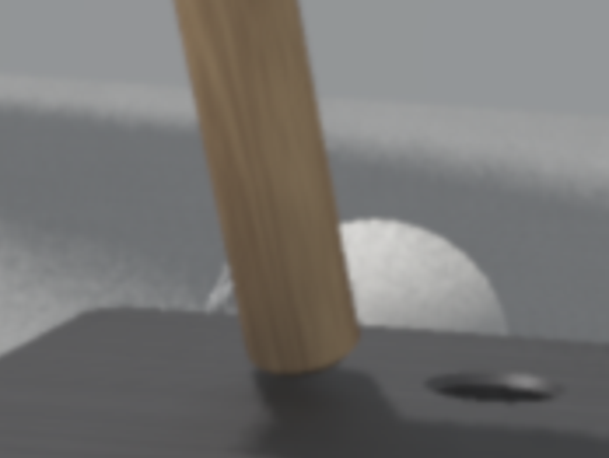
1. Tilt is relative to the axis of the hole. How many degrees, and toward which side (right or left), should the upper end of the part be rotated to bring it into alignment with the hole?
11° to the right
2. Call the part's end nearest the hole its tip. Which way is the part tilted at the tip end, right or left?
Right
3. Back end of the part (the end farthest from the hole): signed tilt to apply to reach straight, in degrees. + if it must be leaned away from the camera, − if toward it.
19°
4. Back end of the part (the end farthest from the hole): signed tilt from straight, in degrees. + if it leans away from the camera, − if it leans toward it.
-19°
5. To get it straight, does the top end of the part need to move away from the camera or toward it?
Away
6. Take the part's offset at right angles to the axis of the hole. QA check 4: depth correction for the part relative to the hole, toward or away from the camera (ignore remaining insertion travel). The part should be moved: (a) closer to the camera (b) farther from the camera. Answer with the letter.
a
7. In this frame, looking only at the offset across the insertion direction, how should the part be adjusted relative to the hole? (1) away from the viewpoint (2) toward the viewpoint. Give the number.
2
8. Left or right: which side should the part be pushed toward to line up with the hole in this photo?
right
